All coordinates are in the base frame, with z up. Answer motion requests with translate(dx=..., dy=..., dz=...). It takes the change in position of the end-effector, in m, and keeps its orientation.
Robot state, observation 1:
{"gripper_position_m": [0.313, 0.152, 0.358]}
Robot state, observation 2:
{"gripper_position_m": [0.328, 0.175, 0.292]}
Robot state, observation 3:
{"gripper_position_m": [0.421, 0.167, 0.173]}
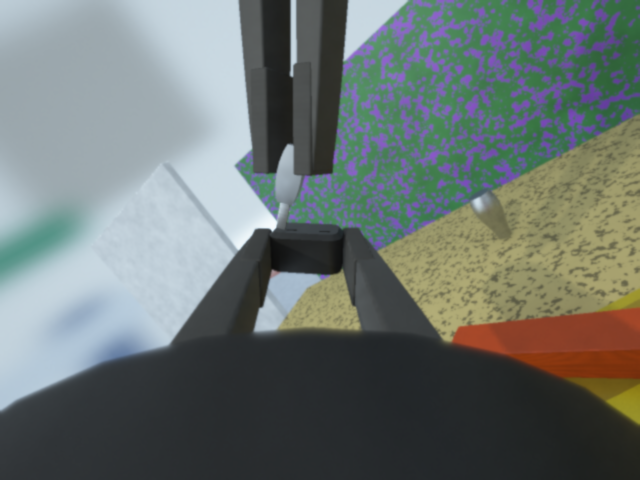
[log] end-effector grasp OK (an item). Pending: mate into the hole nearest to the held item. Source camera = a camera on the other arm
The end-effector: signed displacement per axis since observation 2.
[0.093, -0.008, -0.119]

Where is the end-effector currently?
[0.421, 0.167, 0.173]
